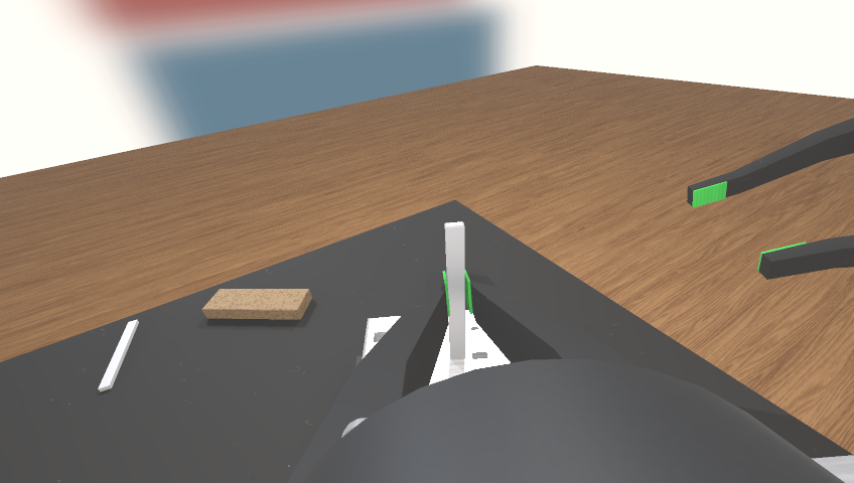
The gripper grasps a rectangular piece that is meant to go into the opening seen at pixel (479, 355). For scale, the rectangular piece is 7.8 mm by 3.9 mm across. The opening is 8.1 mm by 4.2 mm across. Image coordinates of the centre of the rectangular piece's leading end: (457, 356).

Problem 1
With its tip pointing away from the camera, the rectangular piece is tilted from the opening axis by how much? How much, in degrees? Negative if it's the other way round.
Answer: -2
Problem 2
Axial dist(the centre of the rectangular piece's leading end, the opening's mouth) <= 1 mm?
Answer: yes
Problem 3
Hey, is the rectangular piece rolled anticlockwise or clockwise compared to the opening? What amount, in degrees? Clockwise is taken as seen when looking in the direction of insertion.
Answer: 0°
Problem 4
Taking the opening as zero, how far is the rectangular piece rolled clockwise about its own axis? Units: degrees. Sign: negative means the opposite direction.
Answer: 0
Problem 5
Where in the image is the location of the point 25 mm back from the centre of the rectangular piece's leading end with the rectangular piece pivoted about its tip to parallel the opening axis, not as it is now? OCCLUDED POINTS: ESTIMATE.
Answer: (455, 323)
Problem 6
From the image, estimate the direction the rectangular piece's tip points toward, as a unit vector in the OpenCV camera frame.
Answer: [0.06, 0.85, 0.53]
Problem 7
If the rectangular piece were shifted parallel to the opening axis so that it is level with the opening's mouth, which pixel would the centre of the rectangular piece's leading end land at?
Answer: (457, 357)
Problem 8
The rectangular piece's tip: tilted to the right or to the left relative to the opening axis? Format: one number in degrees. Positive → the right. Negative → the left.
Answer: -1
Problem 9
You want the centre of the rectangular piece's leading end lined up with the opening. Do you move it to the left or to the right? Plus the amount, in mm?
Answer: 11.7 mm right
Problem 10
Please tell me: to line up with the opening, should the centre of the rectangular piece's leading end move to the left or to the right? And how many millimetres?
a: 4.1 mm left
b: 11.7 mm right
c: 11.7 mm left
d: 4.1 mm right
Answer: b
